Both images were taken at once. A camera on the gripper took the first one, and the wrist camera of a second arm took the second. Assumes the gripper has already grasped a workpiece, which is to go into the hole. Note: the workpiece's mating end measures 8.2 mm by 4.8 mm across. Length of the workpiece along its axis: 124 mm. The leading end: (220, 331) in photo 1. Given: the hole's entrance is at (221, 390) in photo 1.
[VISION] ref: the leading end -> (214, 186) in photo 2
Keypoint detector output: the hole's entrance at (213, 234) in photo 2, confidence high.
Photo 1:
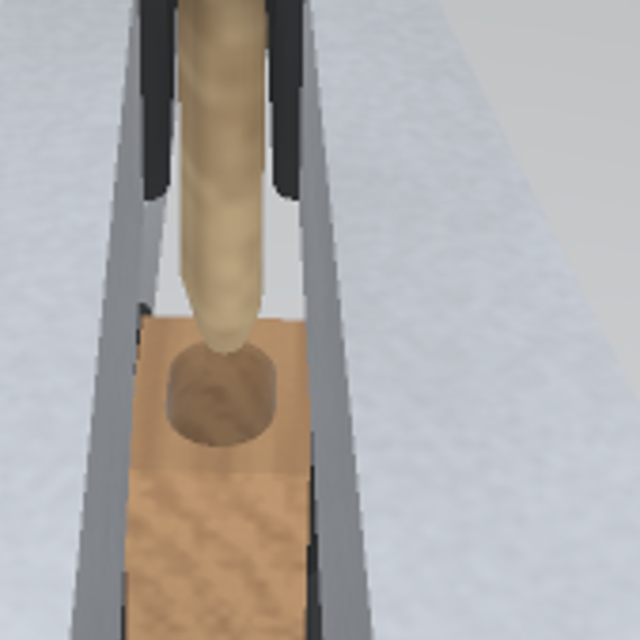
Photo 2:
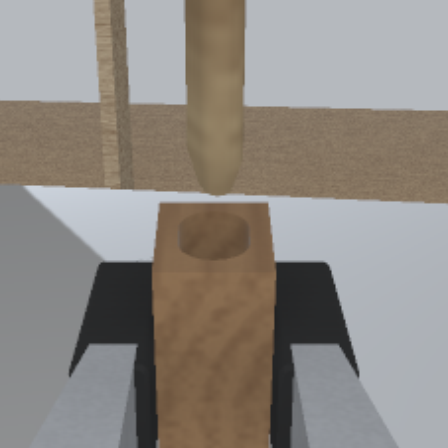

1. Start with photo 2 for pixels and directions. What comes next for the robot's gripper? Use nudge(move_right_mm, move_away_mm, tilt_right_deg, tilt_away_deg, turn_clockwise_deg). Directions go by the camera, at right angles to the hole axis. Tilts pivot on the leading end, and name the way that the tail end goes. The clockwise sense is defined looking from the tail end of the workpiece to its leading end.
nudge(-0.1, -0.3, 0, 0, 22)
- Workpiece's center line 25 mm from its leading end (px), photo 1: (221, 37)
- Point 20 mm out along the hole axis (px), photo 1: (222, 168)
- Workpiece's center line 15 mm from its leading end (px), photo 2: (214, 53)
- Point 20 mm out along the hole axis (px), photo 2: (213, 63)
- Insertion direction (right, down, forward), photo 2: [0.00, 0.86, 0.51]
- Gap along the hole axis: 5.9 mm
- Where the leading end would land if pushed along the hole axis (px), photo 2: (214, 233)
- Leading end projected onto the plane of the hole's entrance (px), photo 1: (220, 393)
